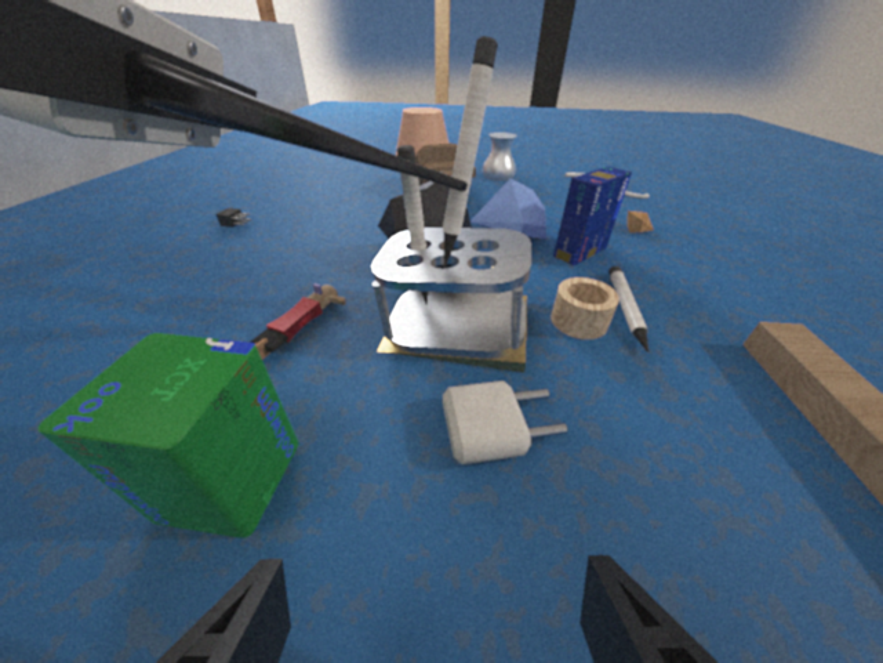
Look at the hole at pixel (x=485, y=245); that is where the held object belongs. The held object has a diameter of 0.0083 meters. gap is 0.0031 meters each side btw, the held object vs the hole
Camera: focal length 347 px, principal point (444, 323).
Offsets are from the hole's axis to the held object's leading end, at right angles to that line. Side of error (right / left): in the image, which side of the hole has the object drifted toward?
Left

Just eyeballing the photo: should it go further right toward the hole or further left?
It should go further right.

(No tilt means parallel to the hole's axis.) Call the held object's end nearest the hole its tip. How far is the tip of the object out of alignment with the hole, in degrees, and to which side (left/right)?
14 degrees, left

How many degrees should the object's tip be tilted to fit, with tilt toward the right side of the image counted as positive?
14°

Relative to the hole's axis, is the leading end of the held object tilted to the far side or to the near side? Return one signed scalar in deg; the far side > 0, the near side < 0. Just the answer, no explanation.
-14

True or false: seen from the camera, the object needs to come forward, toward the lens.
False

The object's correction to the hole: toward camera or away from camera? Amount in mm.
Away from camera, 21.8 mm.

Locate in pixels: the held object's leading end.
(444, 267)

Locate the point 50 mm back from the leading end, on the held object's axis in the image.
(466, 153)

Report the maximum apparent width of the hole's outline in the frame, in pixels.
28 px

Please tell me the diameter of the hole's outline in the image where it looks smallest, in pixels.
12 px

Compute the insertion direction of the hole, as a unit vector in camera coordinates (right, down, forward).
[0.08, 0.79, 0.61]

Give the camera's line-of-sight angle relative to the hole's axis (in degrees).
64°

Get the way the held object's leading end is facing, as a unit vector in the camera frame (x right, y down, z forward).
[-0.18, 0.89, 0.41]

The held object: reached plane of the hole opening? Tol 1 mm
yes

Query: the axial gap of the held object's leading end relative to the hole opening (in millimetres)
0.2 mm

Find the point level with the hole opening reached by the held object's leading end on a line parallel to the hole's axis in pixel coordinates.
(444, 268)

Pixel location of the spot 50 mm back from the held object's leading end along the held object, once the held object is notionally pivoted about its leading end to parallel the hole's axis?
(434, 154)

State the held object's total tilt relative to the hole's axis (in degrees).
20°
